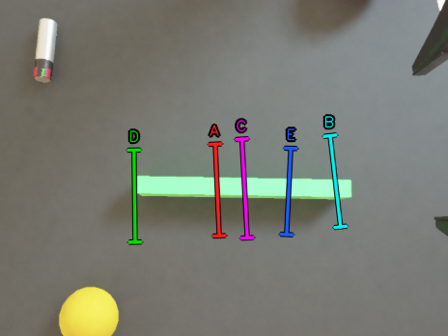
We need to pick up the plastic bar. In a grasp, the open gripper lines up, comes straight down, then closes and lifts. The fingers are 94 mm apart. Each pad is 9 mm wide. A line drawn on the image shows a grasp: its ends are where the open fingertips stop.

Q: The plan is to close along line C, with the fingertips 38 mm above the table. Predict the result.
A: The fingers miss it, and close on air.
